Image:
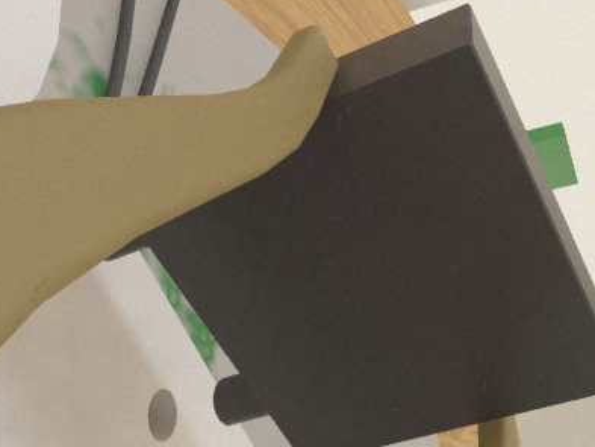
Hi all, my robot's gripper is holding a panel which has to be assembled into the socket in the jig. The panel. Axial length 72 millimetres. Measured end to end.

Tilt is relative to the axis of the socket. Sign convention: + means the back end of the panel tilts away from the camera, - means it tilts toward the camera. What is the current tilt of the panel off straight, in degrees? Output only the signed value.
-3

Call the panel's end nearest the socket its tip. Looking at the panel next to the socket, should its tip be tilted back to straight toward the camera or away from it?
Its tip should be tilted back toward the camera.

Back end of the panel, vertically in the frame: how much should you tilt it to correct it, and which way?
5°, down
